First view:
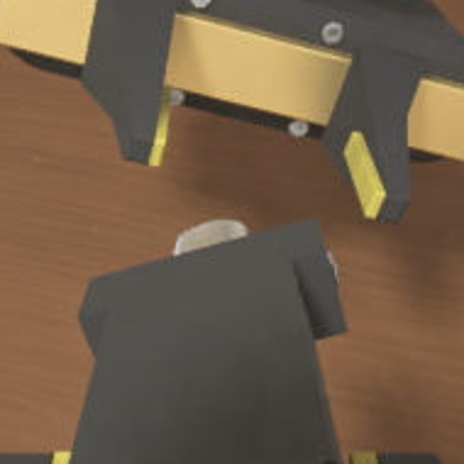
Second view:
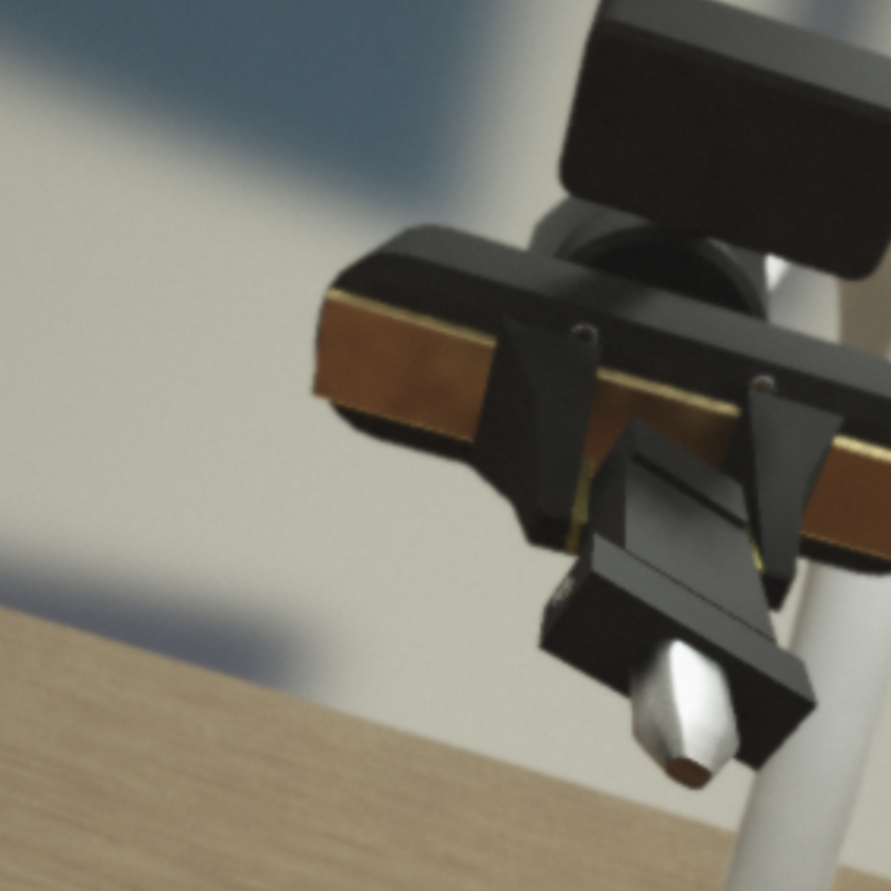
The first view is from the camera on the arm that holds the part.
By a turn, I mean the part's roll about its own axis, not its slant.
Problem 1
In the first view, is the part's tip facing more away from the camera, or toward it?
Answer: Away

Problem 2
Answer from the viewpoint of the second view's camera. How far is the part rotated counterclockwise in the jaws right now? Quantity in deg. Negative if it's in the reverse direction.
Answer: -17

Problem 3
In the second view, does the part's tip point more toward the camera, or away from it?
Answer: Toward
